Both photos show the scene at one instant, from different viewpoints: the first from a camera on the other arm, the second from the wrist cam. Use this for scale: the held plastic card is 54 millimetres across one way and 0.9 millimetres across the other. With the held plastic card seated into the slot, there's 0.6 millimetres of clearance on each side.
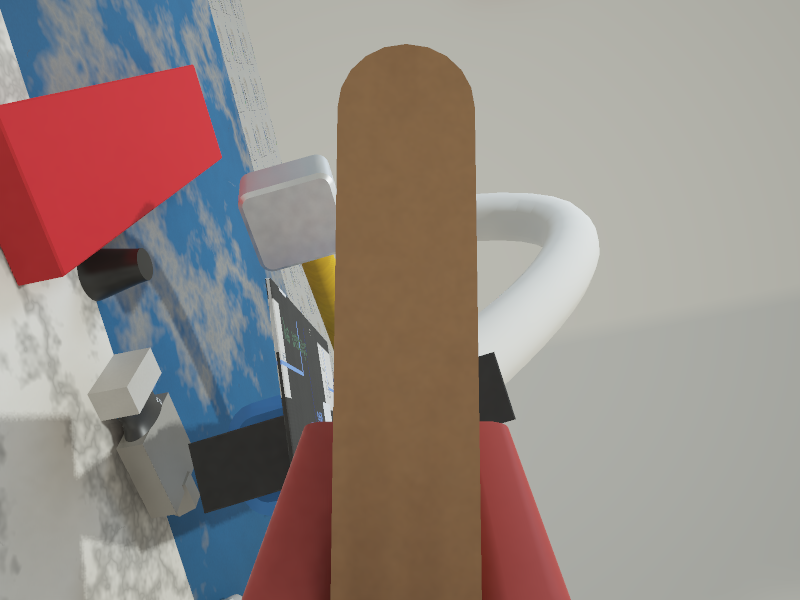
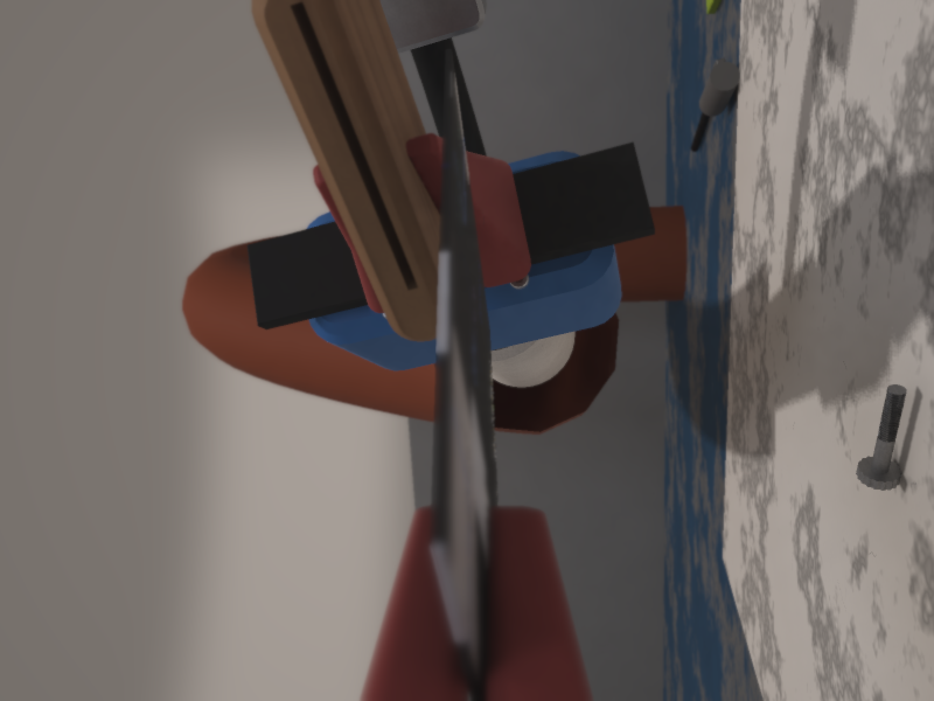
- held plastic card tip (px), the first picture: [289, 439]
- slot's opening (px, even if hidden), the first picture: [395, 383]
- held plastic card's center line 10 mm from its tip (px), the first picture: [298, 439]
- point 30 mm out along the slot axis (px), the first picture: [397, 386]
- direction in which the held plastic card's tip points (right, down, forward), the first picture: [0.00, -0.19, -0.98]
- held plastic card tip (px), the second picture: [470, 207]
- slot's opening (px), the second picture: [361, 162]
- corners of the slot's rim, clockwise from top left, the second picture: [290, 7], [303, 3], [418, 286], [407, 289]
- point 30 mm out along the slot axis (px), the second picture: [339, 255]
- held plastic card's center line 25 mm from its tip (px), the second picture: [472, 299]
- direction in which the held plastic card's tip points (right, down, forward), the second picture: [-0.01, -0.66, 0.75]
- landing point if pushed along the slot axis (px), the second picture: [470, 181]
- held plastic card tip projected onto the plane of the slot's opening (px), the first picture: [278, 443]
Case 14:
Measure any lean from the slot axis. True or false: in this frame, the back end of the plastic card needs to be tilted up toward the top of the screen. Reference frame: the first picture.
True
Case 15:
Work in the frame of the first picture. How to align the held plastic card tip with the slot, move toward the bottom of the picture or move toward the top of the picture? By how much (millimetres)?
9 mm up
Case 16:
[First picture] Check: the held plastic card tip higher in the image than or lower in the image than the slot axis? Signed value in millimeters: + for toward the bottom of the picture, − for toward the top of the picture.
+9
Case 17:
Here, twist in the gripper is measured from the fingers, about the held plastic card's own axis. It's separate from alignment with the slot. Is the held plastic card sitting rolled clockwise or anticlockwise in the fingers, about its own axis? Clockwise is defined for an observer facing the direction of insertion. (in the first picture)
anticlockwise
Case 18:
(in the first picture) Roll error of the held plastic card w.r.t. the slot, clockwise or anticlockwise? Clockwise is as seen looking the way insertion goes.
clockwise
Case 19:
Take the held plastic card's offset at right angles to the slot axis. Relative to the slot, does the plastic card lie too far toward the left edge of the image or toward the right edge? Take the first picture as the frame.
It lies too far toward the left edge.
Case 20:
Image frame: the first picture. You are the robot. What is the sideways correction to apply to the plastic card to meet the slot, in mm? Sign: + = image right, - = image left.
+17 mm
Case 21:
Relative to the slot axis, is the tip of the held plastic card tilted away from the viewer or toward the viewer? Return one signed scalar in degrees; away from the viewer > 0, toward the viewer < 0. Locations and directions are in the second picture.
-3
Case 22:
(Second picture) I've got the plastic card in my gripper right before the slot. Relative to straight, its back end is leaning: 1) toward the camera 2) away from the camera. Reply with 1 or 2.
2
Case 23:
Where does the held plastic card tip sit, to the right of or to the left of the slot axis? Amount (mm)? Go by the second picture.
19 mm right
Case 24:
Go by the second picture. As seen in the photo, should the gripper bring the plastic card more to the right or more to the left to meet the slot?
It should bring it more to the left.
